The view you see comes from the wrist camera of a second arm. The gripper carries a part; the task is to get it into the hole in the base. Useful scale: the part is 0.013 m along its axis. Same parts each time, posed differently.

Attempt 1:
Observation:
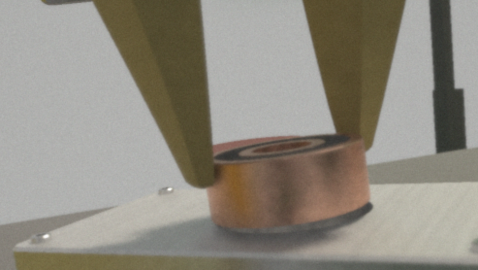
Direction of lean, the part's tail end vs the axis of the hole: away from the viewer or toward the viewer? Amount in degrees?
0 deg
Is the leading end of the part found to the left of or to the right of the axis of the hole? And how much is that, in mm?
left, 0.4 mm
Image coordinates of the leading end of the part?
(290, 206)
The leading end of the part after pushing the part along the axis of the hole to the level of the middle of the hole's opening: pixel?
(291, 216)
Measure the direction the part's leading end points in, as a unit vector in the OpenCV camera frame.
[0.15, 0.97, 0.19]
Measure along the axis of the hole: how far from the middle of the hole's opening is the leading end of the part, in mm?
2.2 mm

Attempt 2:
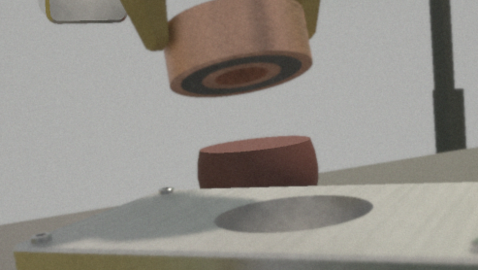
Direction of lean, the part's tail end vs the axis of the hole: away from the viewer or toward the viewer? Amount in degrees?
away, 16 deg
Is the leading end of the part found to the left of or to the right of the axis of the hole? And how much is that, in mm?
left, 8.3 mm
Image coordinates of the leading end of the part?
(241, 76)
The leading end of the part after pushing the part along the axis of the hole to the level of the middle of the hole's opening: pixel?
(255, 202)
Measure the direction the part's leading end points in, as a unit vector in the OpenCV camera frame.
[0.17, 0.98, -0.09]
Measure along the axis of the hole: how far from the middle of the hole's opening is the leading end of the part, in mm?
30.2 mm

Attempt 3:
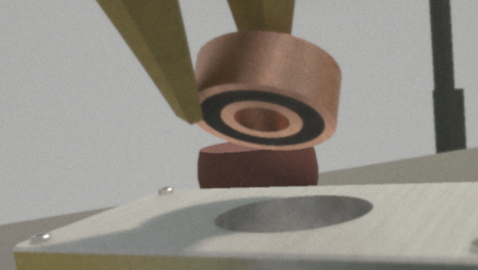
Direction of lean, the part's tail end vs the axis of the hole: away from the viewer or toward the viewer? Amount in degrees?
away, 30 deg
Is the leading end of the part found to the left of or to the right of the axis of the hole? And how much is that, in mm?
left, 4.8 mm
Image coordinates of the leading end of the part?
(261, 120)
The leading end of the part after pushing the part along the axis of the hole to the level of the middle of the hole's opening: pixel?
(270, 206)
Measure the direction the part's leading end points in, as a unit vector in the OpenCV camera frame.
[-0.13, 0.94, -0.31]
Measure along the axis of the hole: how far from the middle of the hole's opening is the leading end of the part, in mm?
20.0 mm

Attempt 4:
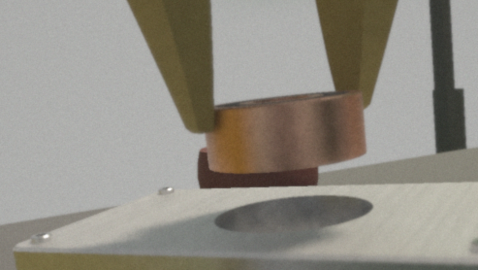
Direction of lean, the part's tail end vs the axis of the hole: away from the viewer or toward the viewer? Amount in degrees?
0 deg
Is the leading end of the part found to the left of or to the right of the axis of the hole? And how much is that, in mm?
0.0 mm
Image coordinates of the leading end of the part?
(287, 158)
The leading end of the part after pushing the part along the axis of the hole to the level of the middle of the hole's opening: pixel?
(292, 212)
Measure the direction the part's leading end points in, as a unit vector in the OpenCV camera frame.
[0.11, 0.98, 0.19]
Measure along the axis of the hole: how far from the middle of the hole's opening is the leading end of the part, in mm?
11.9 mm

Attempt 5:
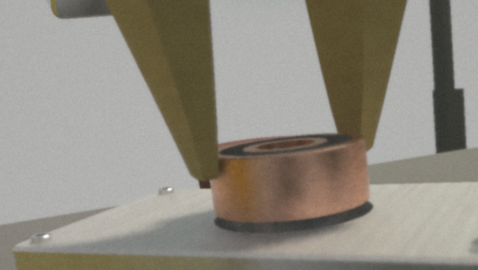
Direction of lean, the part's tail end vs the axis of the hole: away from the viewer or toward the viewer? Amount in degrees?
0 deg
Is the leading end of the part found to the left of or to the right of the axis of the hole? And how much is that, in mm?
left, 0.1 mm
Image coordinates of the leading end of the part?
(291, 202)
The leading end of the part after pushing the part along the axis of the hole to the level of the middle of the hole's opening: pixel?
(292, 212)
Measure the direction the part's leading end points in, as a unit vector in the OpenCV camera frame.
[0.12, 0.97, 0.19]
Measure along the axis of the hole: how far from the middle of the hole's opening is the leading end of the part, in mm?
2.3 mm

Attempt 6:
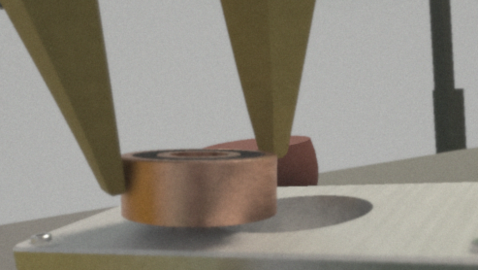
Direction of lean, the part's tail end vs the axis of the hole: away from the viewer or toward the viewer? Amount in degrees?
away, 2 deg
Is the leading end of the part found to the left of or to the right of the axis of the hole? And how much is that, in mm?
left, 20.3 mm
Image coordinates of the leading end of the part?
(199, 212)
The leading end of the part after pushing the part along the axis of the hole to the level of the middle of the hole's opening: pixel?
(201, 221)
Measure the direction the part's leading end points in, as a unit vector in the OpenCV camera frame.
[0.00, 0.99, 0.15]
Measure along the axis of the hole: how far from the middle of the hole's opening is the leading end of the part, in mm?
2.1 mm

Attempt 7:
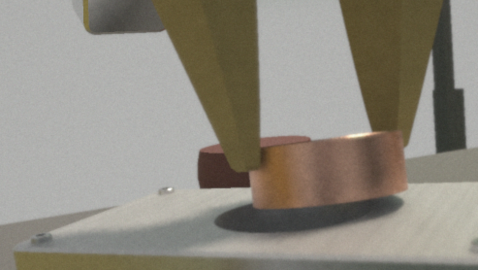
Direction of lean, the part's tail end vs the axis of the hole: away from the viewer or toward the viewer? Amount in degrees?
away, 7 deg
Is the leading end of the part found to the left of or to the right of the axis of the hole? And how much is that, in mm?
right, 8.4 mm
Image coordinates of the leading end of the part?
(329, 197)
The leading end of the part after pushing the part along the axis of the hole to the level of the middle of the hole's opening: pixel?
(330, 206)
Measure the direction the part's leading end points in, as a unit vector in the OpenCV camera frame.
[0.13, 0.99, 0.07]
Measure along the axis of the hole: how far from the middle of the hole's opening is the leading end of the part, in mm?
2.2 mm

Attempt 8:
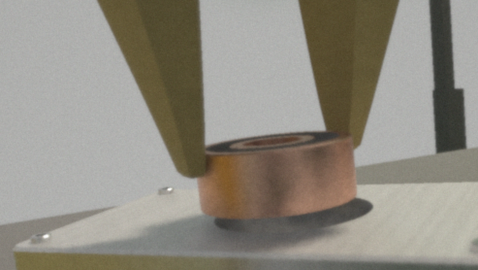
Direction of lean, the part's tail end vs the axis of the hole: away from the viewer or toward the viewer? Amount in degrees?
0 deg
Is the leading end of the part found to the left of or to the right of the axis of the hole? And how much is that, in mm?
left, 2.8 mm
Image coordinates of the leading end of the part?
(278, 199)
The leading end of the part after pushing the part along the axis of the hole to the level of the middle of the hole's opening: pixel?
(280, 214)
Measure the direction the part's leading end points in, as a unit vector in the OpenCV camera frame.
[0.11, 0.98, 0.19]
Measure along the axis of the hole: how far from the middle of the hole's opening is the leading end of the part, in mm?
3.2 mm
